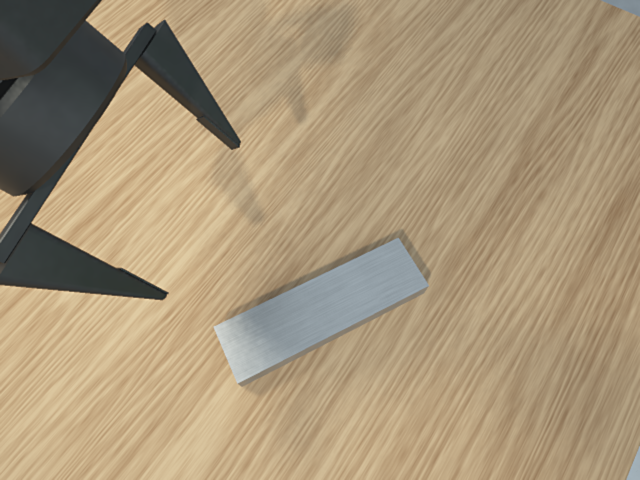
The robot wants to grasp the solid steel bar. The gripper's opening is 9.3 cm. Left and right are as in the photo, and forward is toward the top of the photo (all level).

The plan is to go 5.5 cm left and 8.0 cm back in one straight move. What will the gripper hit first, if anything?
Nothing
